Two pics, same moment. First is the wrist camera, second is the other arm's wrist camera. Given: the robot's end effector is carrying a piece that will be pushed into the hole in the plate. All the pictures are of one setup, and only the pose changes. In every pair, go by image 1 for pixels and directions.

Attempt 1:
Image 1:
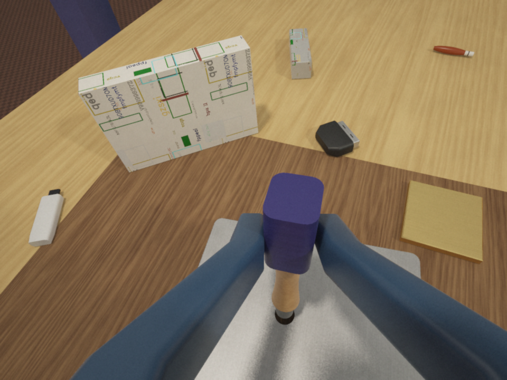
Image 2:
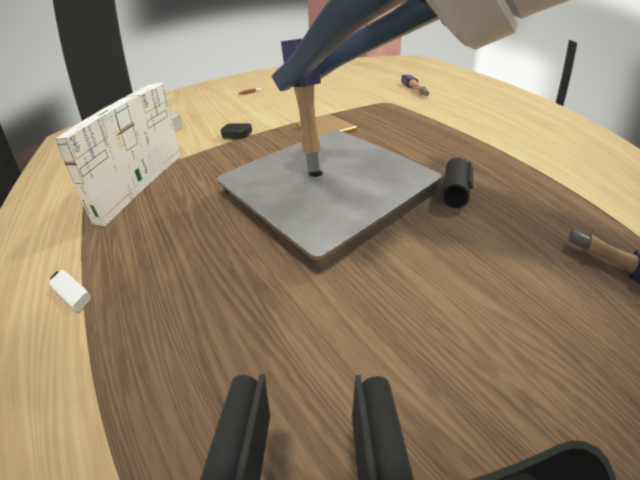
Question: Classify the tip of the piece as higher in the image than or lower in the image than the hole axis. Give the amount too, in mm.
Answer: higher, 1.4 mm
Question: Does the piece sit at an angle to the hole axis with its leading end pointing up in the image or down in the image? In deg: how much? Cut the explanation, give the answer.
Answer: down, 7°
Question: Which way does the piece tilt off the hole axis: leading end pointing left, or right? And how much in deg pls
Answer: left, 2°

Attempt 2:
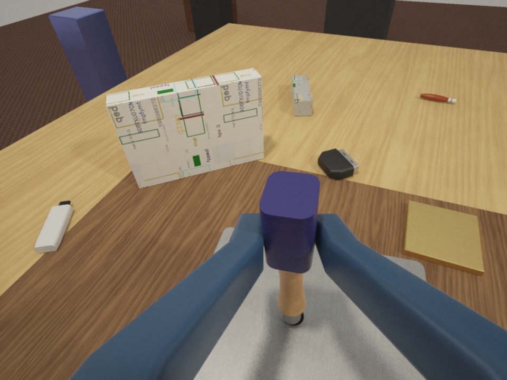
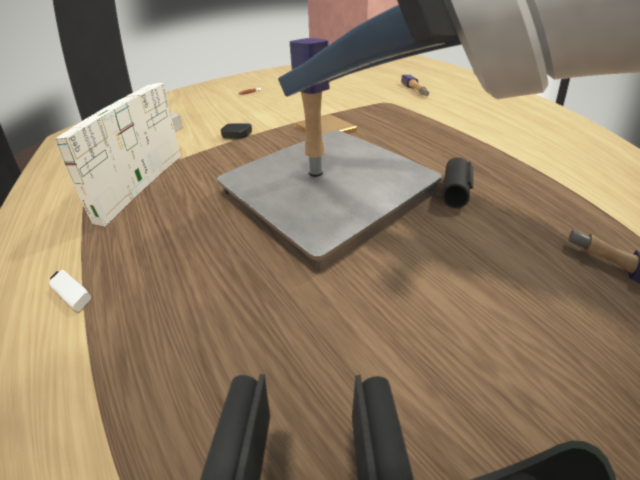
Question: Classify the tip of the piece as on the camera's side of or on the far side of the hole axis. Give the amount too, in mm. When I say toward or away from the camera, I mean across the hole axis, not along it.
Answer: camera's side, 1.3 mm
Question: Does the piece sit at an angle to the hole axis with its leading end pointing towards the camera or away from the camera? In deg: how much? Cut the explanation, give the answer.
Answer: away, 1°
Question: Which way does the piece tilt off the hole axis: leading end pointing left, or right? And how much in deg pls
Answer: right, 3°

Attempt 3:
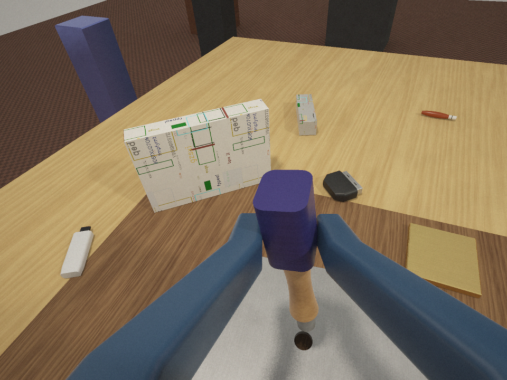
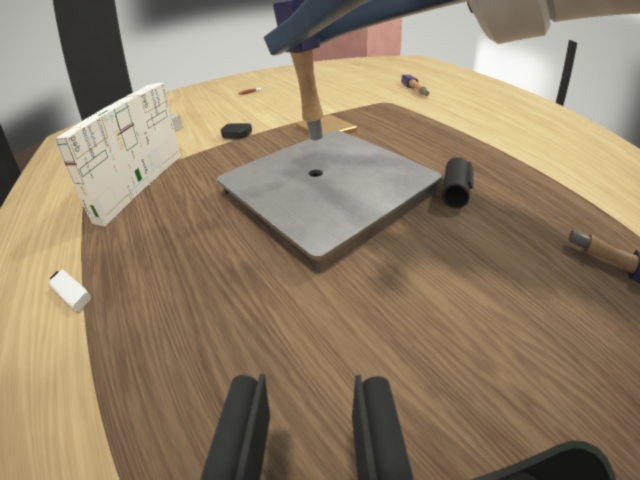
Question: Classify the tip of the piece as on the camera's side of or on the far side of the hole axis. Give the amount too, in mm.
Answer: camera's side, 1.6 mm
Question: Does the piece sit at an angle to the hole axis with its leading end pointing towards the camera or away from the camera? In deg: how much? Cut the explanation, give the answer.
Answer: towards, 1°
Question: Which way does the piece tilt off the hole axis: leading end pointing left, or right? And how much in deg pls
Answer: right, 8°

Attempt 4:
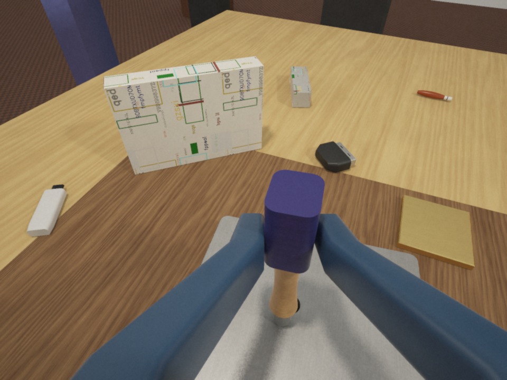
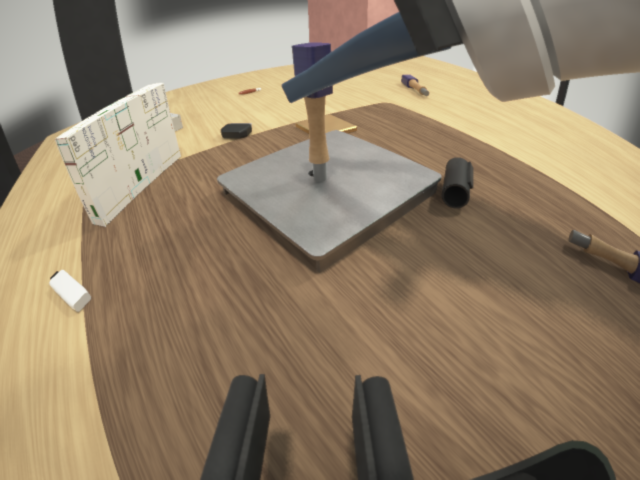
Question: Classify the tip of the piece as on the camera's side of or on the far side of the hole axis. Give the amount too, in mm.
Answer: camera's side, 8.1 mm
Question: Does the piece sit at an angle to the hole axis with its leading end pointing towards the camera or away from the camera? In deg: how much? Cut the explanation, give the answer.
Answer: towards, 1°
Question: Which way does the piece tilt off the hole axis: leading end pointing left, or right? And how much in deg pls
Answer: right, 1°
